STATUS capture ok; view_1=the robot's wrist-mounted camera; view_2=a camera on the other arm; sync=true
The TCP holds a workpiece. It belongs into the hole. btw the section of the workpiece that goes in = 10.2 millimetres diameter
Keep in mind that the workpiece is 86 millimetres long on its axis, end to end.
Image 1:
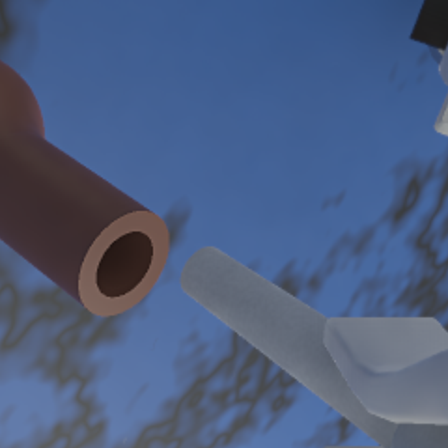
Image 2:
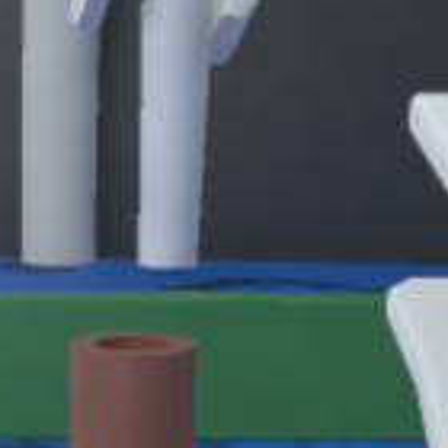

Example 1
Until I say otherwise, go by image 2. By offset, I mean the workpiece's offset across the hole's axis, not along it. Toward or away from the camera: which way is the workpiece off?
Toward the camera
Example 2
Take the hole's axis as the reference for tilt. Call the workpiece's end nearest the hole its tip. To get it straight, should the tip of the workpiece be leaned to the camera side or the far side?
Lean it 4° to the far side.
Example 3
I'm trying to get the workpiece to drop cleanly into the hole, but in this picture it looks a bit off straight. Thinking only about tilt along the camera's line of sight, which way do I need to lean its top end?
Toward the camera
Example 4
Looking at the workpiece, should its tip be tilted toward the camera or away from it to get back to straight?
away
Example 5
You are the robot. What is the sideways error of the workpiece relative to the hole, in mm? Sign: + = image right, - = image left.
+5 mm
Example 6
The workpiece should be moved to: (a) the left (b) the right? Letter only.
a
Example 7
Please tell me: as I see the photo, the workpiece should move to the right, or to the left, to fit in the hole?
To the left
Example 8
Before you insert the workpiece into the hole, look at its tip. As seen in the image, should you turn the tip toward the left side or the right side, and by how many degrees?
The right side, 2 degrees
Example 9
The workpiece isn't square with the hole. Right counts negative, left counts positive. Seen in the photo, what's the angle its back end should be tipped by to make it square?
2°
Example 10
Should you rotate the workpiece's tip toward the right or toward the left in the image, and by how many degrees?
Toward the right, 2°
